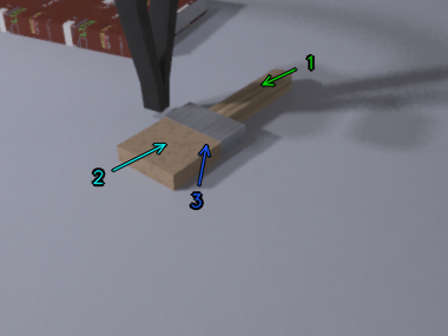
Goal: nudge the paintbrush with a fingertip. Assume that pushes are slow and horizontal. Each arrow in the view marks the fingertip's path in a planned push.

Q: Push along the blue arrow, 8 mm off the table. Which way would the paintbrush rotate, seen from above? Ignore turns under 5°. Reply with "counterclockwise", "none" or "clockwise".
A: clockwise
